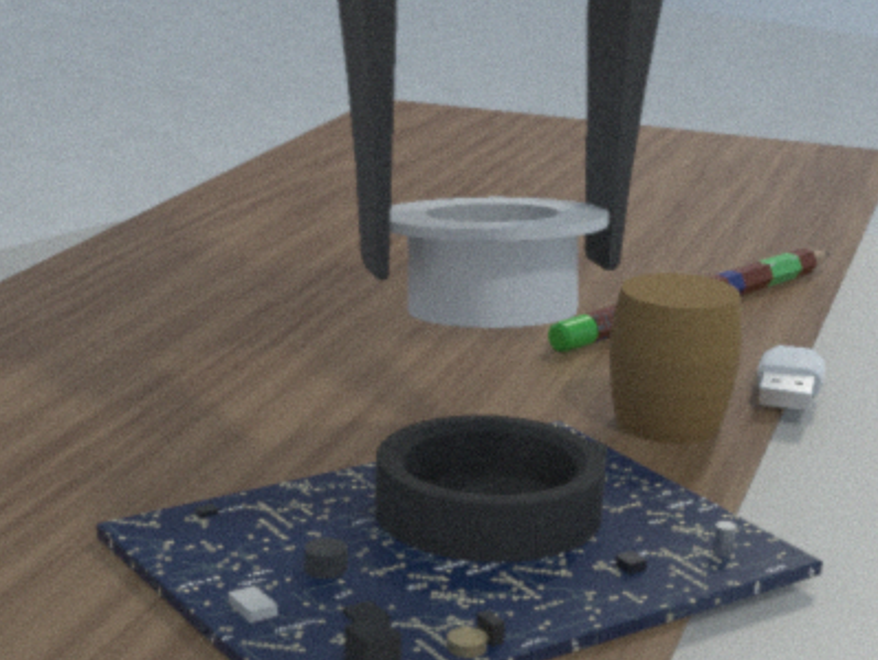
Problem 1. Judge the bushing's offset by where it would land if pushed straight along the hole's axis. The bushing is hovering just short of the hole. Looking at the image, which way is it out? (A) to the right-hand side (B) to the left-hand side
B

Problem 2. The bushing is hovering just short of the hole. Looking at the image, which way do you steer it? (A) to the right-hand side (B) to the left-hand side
A

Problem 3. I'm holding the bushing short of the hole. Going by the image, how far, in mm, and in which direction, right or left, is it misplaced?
0.9 mm, left

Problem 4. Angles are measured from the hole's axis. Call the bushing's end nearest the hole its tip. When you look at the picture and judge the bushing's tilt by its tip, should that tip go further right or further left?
The tip should go further left.

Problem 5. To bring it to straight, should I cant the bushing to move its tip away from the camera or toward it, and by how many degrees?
Tip away from the camera, 6.8°
